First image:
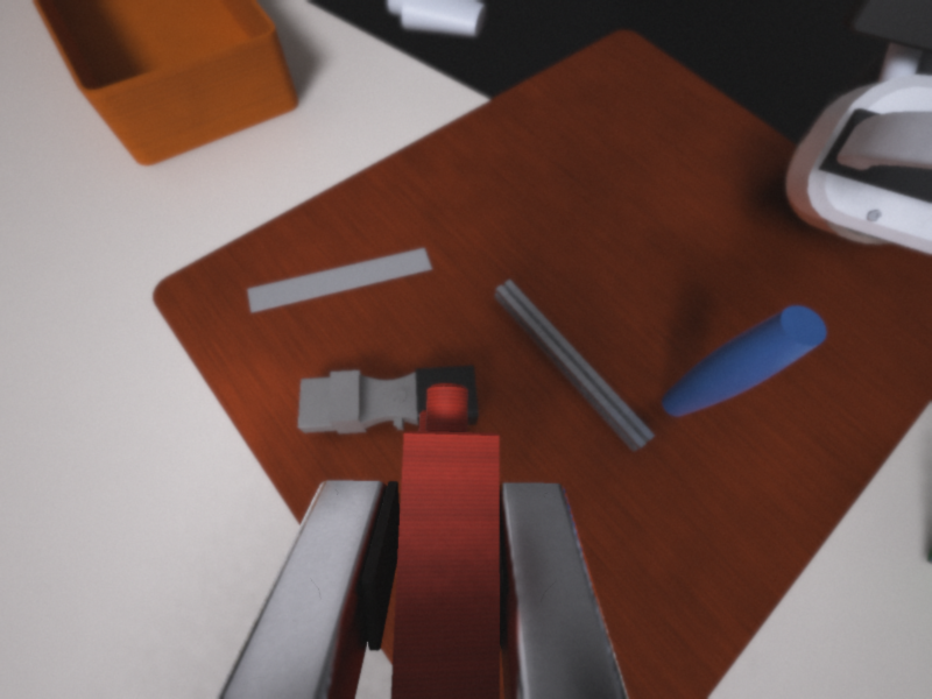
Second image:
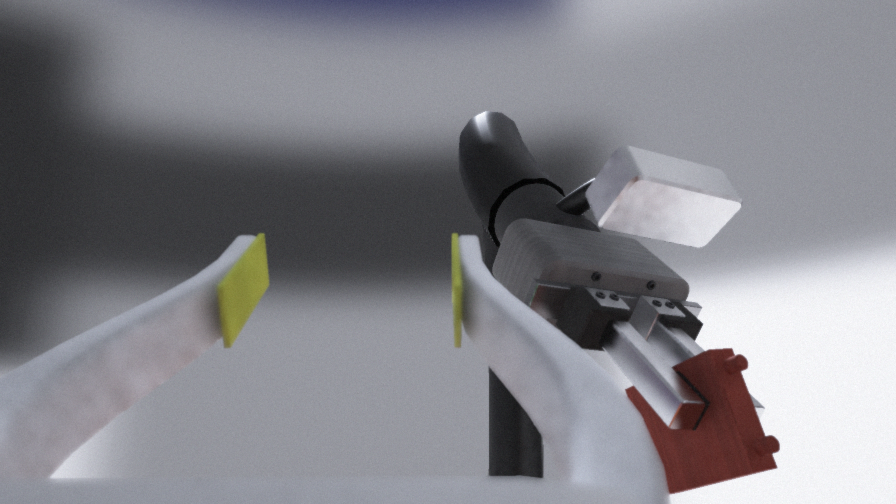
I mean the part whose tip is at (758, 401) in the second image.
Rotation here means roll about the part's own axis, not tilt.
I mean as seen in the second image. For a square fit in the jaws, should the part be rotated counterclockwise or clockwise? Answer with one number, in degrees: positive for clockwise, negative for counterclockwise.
8.1
